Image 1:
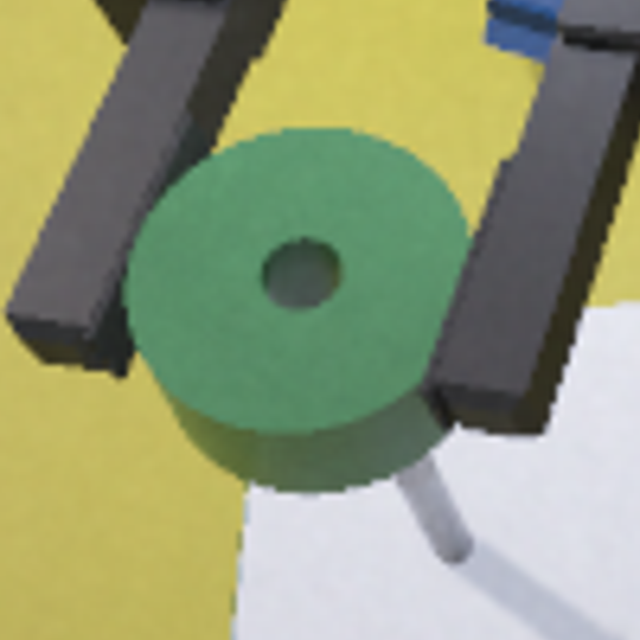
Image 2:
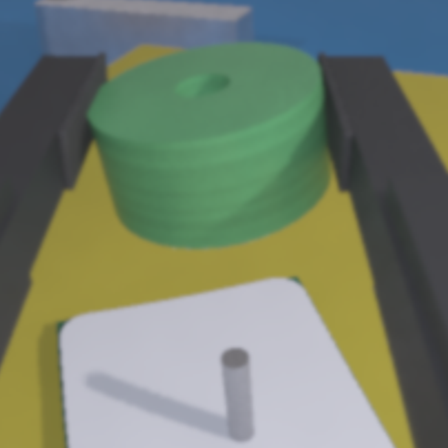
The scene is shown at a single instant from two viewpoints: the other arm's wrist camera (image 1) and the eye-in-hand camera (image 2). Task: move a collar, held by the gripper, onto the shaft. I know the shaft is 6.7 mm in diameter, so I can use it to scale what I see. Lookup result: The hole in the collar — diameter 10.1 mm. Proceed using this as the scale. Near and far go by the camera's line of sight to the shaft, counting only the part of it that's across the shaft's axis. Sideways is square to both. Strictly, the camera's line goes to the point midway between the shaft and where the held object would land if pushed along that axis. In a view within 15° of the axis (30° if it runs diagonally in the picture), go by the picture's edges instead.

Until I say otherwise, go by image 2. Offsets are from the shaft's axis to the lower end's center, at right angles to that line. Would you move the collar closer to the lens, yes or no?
Yes
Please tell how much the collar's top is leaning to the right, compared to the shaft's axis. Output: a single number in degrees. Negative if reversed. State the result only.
-5.8
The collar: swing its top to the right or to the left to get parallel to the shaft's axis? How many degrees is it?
Right, 5.8°
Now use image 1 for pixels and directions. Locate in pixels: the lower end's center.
[327, 344]
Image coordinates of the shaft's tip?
[413, 468]
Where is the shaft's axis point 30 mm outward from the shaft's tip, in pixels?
[366, 380]
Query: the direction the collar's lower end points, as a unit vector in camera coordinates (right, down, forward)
[-0.06, 0.48, 0.87]
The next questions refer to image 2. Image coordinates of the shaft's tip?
[235, 357]
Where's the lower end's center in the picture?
[221, 182]
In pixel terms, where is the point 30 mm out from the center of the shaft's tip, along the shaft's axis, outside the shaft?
[226, 259]
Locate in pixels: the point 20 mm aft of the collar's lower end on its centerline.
[203, 88]
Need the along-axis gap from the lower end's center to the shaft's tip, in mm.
46.8 mm
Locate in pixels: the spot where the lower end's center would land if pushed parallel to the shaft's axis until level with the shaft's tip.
[235, 348]
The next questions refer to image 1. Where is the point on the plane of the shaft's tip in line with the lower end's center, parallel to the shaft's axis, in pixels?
[406, 486]
